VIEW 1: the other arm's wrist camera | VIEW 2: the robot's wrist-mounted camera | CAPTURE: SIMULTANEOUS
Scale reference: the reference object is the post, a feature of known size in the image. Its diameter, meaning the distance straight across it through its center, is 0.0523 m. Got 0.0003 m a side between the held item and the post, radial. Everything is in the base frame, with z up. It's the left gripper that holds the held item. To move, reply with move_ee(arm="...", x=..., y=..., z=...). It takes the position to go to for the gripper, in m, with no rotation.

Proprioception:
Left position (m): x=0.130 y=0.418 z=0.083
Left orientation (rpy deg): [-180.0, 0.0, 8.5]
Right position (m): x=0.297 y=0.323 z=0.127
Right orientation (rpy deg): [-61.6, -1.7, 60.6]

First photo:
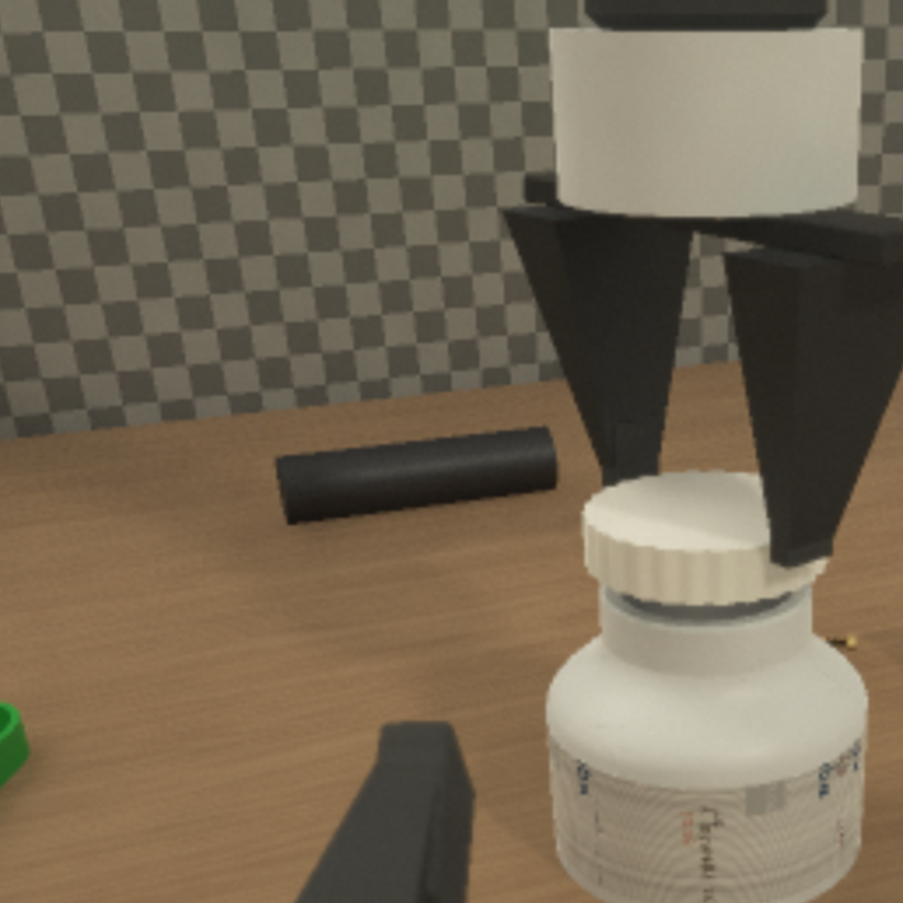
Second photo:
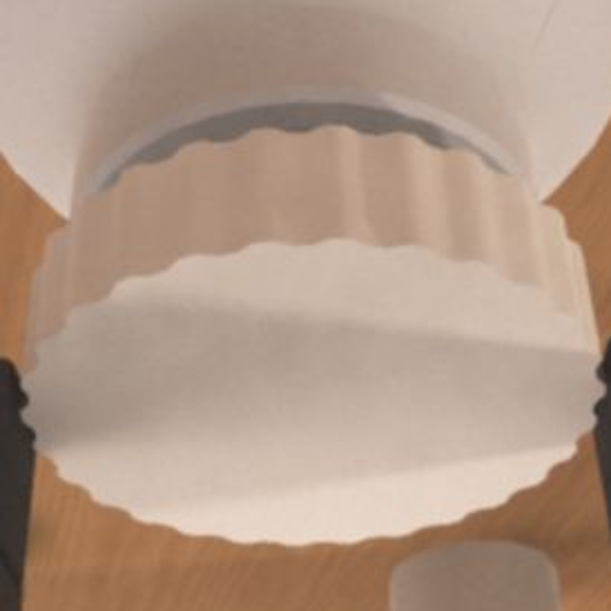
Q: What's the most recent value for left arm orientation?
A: [-180.0, 0.0, 8.5]
